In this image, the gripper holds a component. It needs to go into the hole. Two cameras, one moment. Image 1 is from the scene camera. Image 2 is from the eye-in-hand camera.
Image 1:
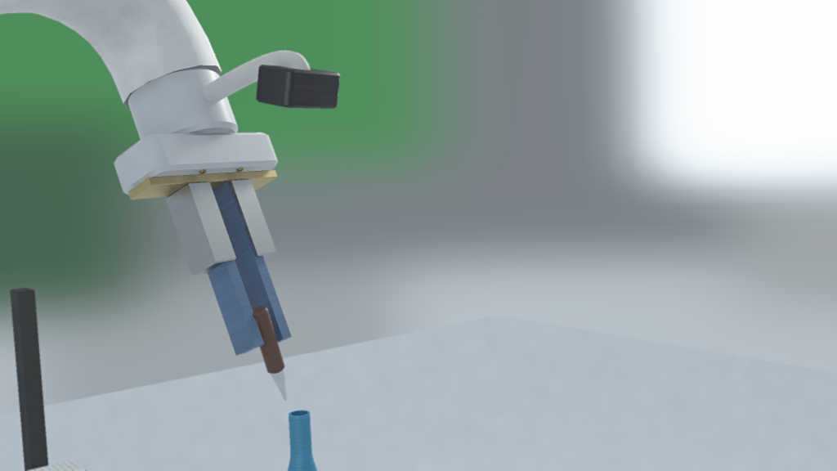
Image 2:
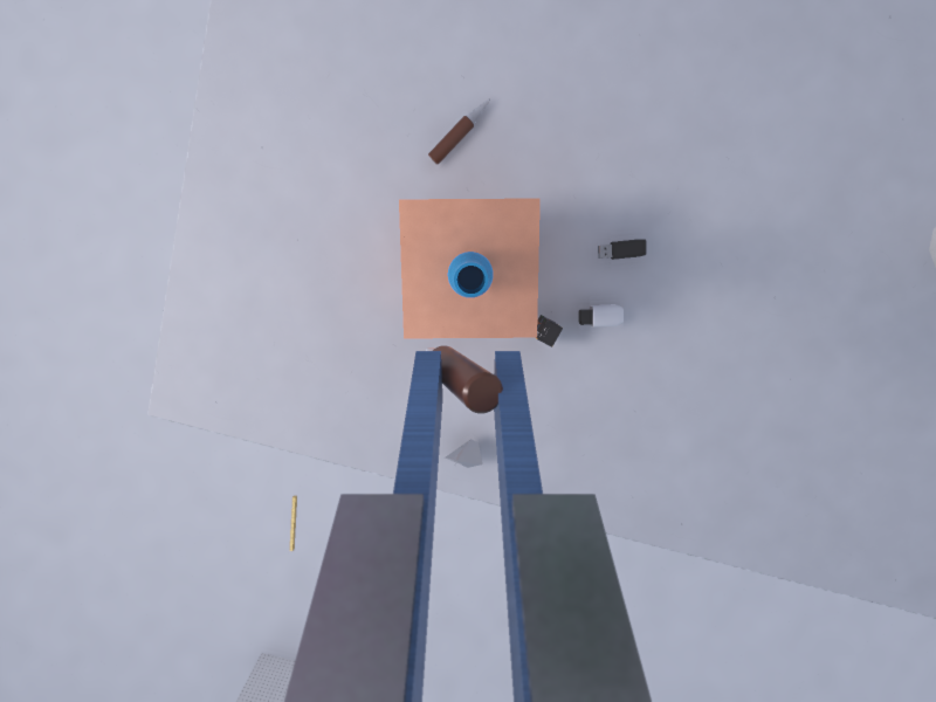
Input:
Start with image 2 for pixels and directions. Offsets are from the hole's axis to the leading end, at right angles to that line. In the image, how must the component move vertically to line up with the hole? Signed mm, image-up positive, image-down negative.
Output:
+30.0 mm
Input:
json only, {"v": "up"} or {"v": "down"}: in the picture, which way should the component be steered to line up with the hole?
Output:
{"v": "up"}
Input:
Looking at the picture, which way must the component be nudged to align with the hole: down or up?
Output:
Up
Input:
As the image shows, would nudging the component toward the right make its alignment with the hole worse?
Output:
No
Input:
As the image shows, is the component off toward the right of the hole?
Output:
No
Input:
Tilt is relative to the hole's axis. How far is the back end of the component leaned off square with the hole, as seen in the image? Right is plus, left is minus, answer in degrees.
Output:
18°
